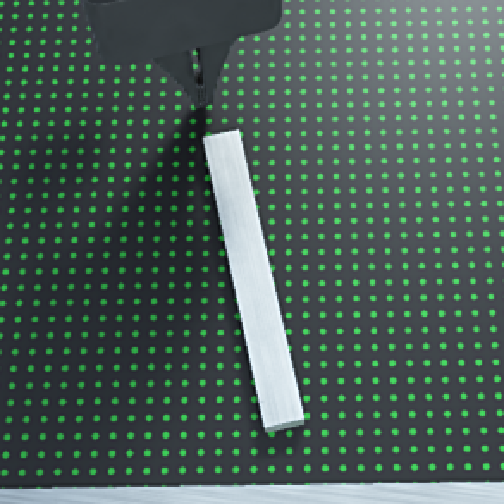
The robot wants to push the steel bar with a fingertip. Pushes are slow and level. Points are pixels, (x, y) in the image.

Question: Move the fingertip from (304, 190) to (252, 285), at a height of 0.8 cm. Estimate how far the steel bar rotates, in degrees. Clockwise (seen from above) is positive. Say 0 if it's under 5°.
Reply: 0
